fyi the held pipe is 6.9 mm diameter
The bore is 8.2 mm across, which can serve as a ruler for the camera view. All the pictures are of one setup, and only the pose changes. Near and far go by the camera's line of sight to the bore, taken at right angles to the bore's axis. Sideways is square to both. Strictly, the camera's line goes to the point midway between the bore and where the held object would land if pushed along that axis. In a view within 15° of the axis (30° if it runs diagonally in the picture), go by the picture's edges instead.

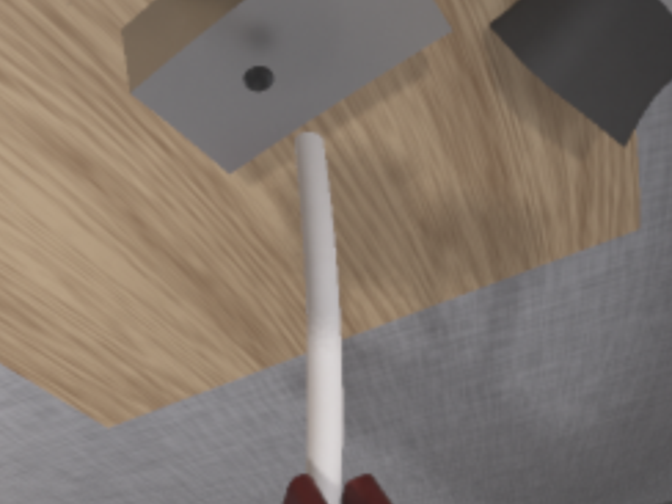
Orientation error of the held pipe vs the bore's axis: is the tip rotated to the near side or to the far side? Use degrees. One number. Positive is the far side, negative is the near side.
-10.3
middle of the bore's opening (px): (258, 78)
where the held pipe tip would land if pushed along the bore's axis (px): (283, 83)

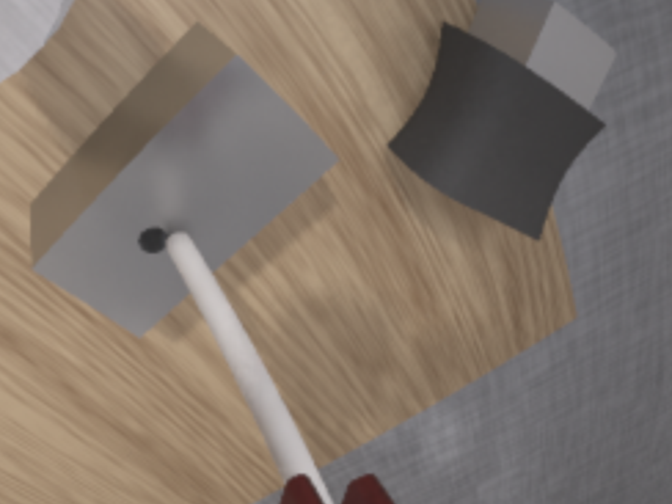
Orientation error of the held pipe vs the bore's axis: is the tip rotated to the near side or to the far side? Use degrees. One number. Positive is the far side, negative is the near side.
-6.3
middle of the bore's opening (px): (153, 240)
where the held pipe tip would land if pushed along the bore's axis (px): (176, 239)

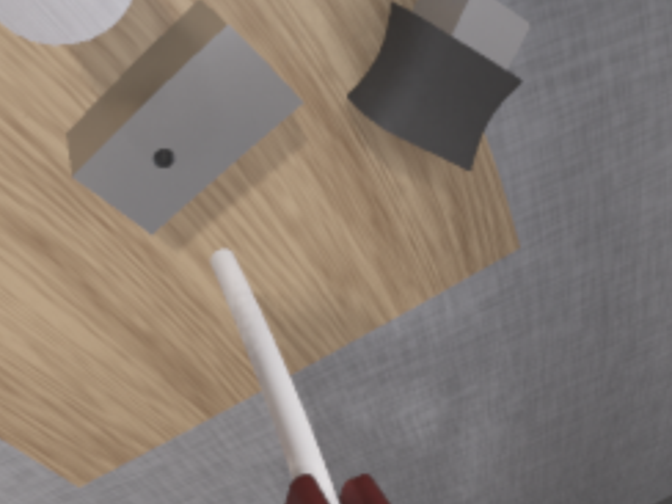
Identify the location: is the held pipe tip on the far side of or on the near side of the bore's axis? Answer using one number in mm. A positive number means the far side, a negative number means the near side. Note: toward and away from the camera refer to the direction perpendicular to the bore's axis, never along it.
-1
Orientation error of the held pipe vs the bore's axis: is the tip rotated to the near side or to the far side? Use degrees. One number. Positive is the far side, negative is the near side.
+3.4
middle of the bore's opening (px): (164, 158)
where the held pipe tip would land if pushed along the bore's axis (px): (177, 151)

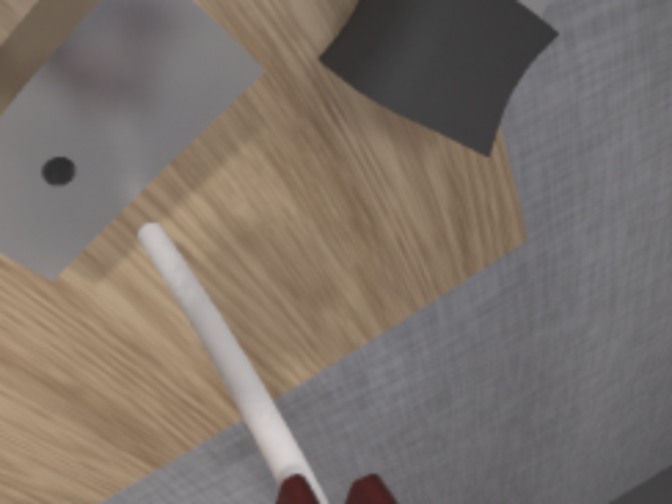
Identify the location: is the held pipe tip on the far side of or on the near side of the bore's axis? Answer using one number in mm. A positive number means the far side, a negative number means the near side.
+26
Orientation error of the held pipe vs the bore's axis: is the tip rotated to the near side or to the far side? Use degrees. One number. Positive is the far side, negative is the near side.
-4.0
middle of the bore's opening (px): (58, 171)
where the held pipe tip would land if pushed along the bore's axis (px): (148, 228)
